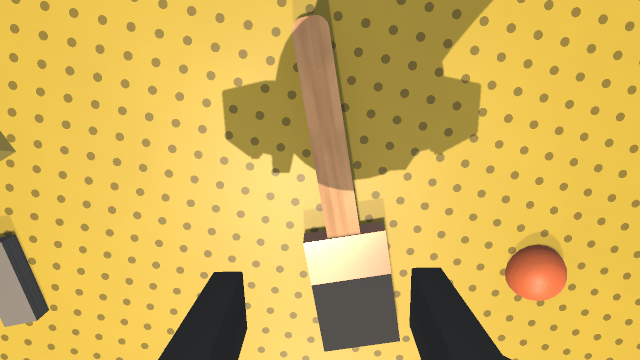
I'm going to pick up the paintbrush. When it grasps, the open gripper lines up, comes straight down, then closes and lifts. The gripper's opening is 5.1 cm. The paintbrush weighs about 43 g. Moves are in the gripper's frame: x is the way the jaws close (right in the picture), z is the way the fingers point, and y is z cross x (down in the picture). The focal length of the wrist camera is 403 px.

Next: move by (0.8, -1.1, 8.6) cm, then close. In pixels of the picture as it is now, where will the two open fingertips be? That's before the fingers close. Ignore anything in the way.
(291, 187) and (391, 184)

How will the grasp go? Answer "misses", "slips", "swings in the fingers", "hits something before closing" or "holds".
misses
